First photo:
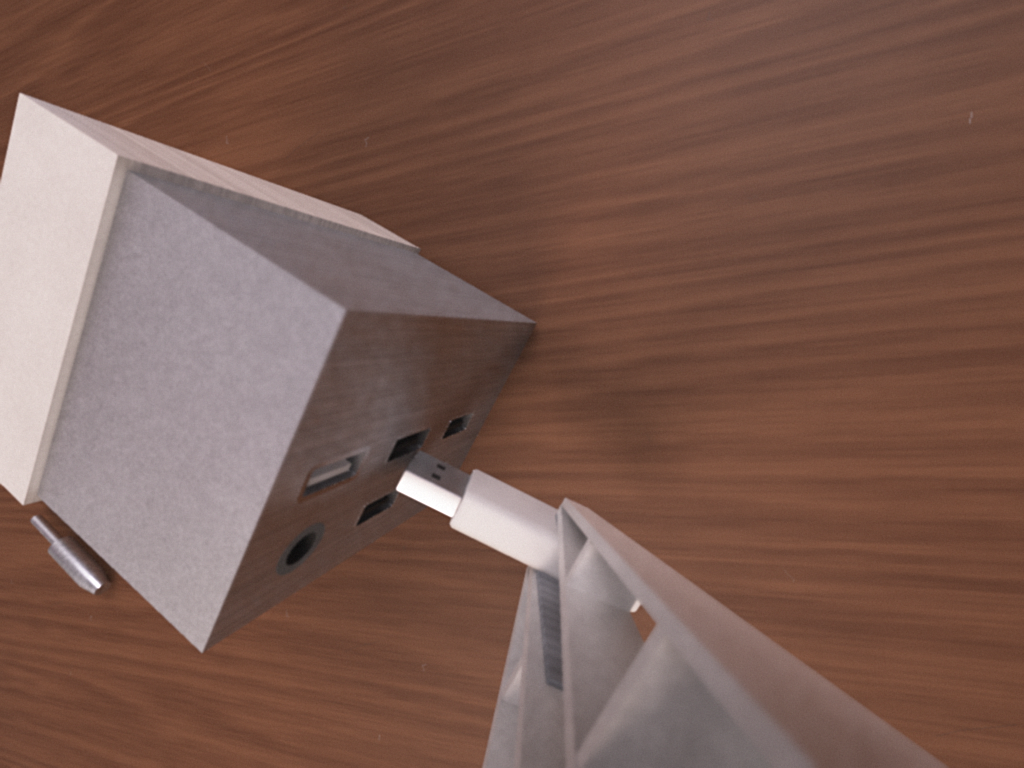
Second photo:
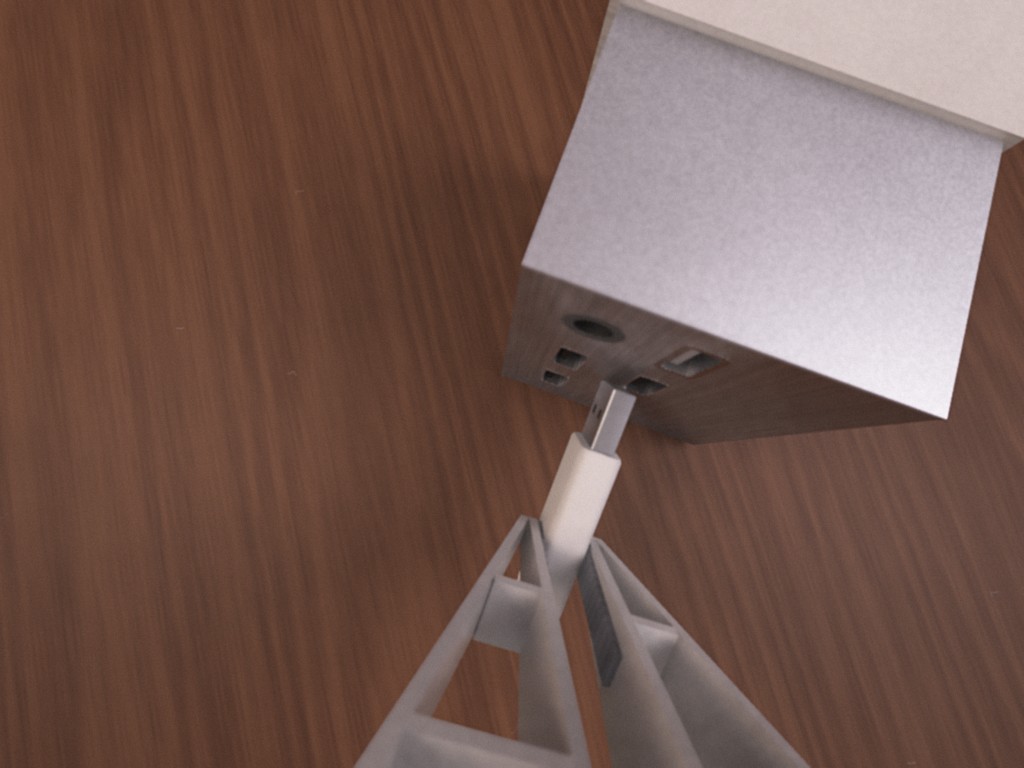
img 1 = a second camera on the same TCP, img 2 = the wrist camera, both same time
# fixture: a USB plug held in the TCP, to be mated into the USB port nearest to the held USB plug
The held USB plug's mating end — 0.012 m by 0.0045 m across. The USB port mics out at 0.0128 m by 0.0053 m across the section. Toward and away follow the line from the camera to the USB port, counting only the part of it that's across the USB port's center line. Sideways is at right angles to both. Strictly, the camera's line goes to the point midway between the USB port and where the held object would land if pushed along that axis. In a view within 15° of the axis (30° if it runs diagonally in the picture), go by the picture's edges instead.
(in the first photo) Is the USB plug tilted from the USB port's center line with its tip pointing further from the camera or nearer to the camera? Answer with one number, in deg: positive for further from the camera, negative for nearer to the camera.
-15
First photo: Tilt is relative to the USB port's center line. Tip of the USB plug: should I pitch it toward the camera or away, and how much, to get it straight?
Away, 15°
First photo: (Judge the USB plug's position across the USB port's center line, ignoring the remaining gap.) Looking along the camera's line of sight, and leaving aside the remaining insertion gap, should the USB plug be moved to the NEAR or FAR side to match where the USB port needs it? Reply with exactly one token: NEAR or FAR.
NEAR
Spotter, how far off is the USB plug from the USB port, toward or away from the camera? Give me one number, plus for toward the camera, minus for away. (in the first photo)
-2 mm
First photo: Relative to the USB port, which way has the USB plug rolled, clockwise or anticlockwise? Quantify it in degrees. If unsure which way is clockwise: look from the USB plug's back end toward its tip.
4° clockwise
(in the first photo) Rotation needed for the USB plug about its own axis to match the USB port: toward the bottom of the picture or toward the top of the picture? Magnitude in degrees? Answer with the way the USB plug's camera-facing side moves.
4° down
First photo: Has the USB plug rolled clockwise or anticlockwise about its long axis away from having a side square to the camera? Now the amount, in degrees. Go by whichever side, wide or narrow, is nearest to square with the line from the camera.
24° anticlockwise
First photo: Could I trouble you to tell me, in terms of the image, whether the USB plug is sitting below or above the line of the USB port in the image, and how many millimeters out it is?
Below, 4 mm
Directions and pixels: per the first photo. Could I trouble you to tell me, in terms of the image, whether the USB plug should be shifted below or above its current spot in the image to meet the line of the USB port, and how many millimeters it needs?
Above, 4 mm
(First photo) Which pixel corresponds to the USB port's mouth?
(409, 444)
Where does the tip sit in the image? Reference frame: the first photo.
(407, 468)
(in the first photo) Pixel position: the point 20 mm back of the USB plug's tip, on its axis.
(498, 513)
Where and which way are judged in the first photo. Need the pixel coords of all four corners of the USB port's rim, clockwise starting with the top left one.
(397, 439), (431, 427), (420, 448), (385, 462)
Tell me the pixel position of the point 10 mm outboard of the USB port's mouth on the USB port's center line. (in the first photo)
(450, 472)
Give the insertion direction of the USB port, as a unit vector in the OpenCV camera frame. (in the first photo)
[-0.82, -0.51, 0.25]
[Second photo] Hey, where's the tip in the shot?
(618, 387)
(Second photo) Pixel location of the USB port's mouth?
(643, 386)
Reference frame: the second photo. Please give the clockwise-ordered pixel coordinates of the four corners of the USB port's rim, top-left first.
(622, 386), (641, 375), (668, 385), (646, 395)
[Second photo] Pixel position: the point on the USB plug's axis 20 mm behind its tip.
(581, 482)
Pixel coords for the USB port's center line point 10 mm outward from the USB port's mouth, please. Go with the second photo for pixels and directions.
(628, 435)
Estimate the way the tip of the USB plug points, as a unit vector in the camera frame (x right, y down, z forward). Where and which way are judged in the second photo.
[0.33, -0.93, -0.14]
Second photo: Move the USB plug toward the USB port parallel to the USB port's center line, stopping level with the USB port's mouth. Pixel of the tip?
(621, 378)
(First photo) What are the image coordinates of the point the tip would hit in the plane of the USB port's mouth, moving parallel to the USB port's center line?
(400, 463)
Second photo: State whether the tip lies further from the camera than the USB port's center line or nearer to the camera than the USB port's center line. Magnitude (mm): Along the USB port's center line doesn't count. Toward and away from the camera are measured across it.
1 mm nearer
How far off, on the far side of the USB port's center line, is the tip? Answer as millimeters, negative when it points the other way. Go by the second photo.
-1
